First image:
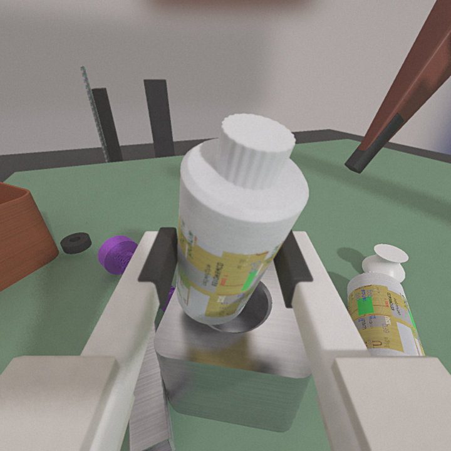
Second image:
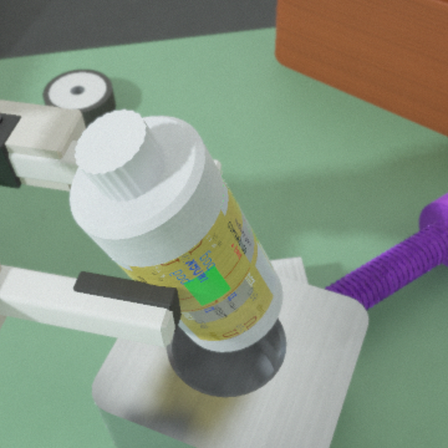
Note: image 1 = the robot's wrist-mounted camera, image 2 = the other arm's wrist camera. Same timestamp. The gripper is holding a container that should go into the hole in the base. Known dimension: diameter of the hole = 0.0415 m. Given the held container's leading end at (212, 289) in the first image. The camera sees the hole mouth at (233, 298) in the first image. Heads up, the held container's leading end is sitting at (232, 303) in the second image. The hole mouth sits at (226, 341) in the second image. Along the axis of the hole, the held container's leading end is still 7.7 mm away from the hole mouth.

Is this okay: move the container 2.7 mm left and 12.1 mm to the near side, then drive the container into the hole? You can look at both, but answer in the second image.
Not yet. Swing the container's tail end 18.6 deg right and 6.1 deg to the far side, pivoting on its bottom. Then make that move, and guide it straight in.
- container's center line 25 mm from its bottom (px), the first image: (218, 266)
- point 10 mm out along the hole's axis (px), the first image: (233, 286)
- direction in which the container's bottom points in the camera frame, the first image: [-0.17, 0.65, 0.74]
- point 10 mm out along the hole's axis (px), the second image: (225, 328)
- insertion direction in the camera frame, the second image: [0.04, 0.57, 0.82]
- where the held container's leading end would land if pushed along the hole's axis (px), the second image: (232, 314)
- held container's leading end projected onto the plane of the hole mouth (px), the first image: (212, 298)
